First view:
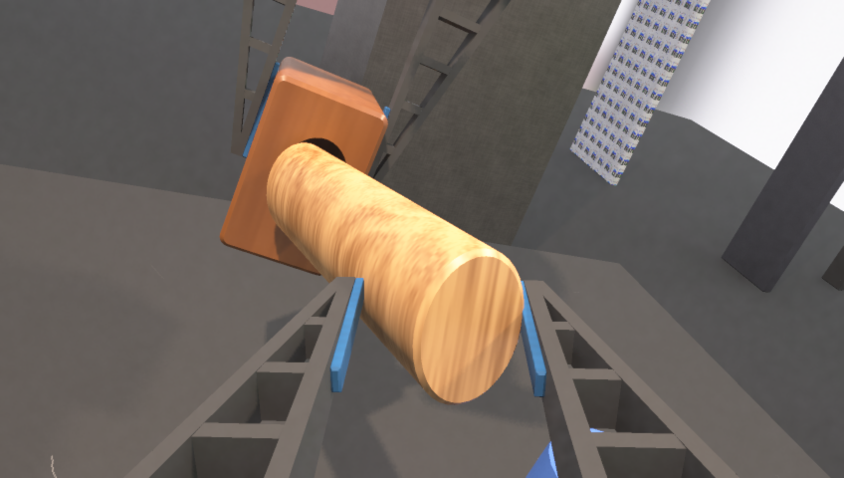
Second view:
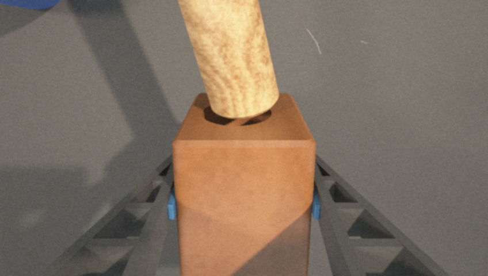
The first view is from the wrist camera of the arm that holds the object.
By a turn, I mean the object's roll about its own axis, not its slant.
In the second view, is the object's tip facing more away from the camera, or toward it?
away
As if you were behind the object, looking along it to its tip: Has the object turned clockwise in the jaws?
yes
